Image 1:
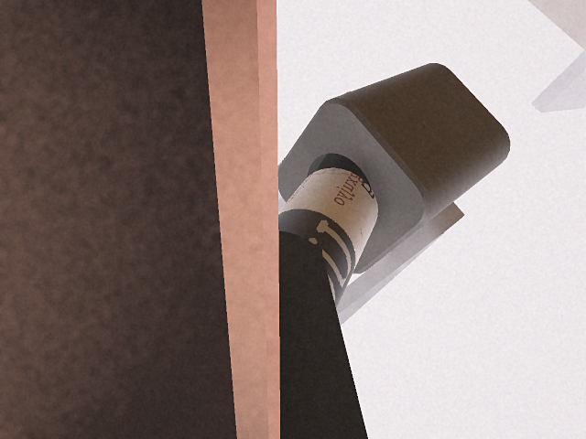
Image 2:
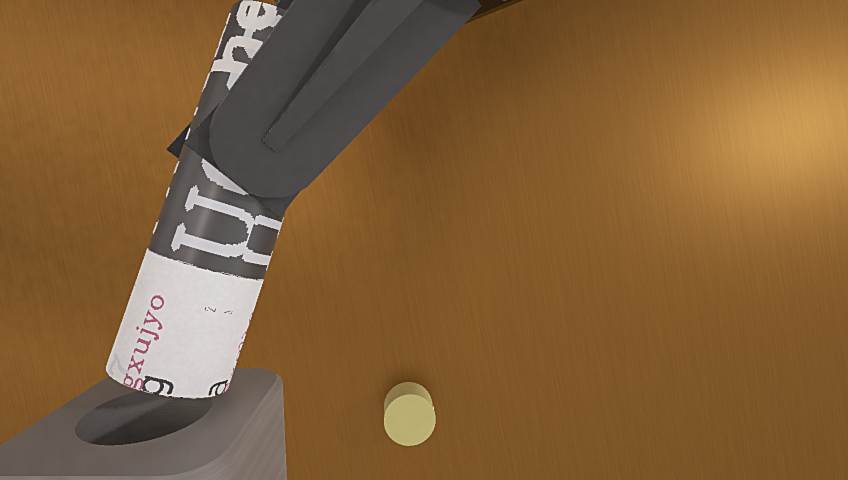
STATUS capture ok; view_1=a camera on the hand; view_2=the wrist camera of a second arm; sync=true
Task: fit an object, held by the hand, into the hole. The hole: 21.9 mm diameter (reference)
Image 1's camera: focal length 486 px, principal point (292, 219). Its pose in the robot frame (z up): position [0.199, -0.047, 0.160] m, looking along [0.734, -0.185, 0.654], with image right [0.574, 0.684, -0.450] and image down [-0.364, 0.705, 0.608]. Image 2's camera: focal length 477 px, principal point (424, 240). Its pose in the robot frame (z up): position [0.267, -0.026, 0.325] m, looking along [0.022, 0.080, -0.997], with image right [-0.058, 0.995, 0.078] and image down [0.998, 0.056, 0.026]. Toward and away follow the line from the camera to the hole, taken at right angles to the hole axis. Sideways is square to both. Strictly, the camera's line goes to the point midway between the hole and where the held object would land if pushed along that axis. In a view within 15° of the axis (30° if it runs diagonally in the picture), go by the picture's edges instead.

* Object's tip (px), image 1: (337, 205)
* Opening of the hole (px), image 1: (338, 193)
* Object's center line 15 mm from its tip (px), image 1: (318, 235)
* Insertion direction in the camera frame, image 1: [0.66, -0.38, 0.64]
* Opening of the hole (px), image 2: (148, 411)
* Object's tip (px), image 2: (169, 377)
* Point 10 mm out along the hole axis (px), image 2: (144, 359)
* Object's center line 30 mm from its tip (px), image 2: (221, 224)
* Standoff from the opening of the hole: 5.6 mm
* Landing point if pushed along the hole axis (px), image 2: (172, 406)
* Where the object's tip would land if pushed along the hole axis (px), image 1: (350, 197)
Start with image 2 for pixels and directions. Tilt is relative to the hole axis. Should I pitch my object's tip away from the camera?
Yes.
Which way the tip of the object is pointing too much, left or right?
It points too much to the left.
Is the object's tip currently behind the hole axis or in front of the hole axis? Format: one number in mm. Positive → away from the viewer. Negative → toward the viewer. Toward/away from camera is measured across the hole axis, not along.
0.2
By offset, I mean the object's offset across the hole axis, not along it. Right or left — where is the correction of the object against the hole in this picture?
Left
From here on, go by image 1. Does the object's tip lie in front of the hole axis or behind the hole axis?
In front
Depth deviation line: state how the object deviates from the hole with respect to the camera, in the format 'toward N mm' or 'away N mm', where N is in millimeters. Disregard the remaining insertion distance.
toward 2.8 mm
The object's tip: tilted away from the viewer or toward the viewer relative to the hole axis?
Away
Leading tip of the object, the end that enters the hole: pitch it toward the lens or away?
Toward the lens
